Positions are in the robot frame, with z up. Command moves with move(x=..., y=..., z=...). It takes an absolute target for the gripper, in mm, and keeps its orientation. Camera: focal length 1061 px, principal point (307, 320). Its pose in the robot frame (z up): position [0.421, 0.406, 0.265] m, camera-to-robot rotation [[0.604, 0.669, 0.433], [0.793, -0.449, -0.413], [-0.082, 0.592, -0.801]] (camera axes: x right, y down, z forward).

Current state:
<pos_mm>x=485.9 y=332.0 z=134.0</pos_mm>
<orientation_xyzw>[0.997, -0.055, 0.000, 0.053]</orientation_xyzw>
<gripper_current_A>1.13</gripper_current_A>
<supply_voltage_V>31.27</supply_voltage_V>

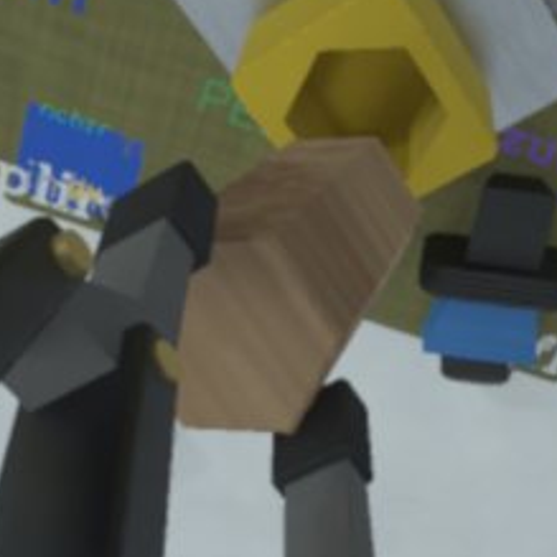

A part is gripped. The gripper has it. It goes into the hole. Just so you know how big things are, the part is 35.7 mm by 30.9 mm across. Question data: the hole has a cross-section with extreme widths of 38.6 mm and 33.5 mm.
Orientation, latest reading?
[0.997, -0.055, 0.000, 0.053]

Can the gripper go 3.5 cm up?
move(x=485.9, y=332.0, z=169.0)
